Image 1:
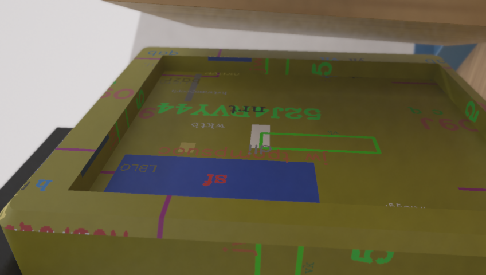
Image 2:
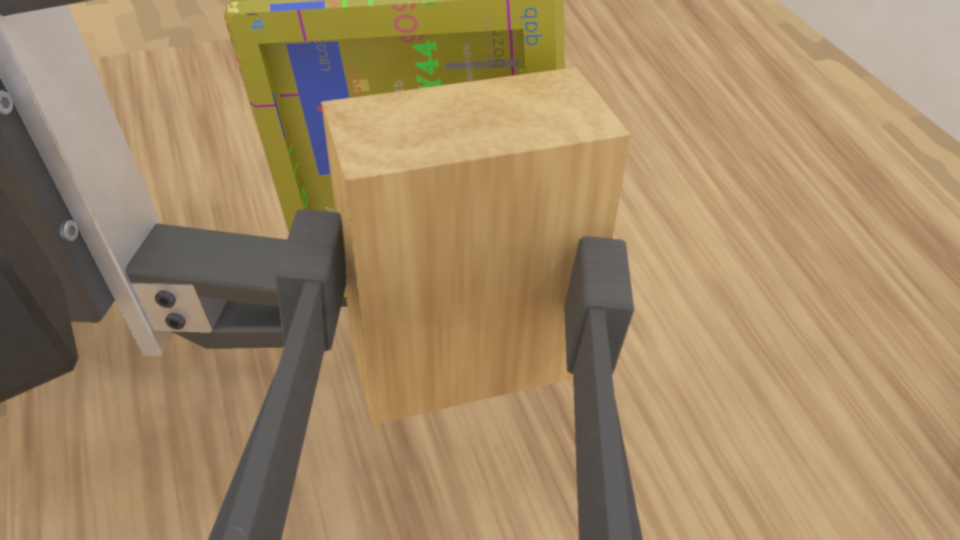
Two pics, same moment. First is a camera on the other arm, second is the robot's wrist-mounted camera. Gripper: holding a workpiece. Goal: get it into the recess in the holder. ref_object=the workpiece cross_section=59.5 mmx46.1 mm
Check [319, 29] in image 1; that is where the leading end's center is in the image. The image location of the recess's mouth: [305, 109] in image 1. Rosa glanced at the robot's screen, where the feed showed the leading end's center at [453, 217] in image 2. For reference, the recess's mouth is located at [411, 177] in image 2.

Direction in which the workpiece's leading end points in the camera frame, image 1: [-0.08, 0.97, 0.22]
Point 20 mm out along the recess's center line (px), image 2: [400, 238]
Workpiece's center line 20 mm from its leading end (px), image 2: [483, 283]
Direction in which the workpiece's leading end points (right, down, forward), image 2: [-0.29, -0.65, 0.70]
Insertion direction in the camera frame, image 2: [0.05, -0.66, 0.75]
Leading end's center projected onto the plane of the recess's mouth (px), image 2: [457, 184]
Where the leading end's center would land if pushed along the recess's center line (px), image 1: [312, 87]
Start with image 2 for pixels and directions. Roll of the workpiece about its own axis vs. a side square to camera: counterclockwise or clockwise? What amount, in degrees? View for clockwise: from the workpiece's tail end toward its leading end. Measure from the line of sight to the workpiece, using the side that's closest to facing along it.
Clockwise, 19°
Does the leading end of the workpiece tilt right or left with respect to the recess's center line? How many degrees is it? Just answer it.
Left, 20°
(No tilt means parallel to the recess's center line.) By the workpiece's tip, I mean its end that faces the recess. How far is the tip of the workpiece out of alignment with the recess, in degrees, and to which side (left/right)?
20 degrees, left
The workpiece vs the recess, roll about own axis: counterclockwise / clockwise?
Clockwise
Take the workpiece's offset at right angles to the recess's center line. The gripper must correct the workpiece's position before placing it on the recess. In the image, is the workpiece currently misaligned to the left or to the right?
To the right
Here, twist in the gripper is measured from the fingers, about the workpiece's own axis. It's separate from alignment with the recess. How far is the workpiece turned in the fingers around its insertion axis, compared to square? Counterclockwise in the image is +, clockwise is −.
4°
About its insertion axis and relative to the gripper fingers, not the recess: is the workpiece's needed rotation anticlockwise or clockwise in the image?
clockwise
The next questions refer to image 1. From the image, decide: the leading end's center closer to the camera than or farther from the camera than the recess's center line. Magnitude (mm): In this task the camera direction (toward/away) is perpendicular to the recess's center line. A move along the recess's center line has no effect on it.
Farther, 9.7 mm
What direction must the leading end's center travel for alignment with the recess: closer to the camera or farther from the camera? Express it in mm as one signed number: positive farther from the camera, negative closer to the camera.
-9.7
